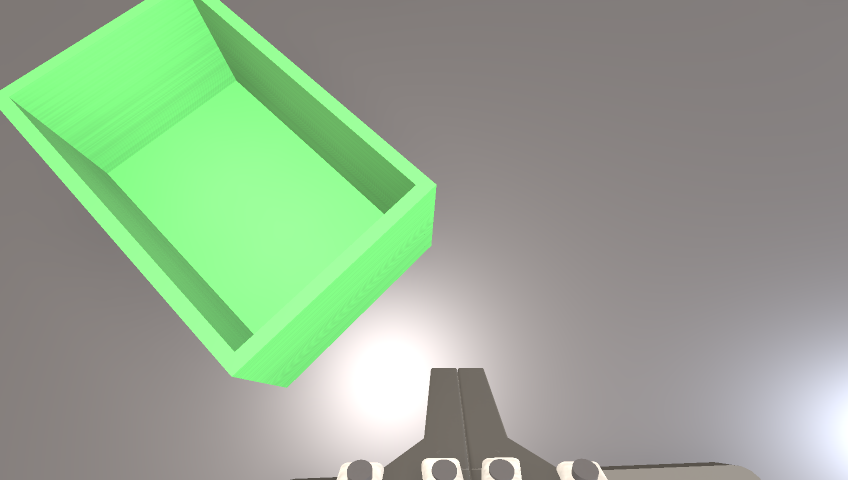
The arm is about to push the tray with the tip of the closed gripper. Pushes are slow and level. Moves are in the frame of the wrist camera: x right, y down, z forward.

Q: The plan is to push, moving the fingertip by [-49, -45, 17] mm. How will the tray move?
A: It slides along with almost no turn.

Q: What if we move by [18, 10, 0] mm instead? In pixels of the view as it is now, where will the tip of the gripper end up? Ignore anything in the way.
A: [525, 433]

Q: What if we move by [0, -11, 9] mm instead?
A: [454, 344]
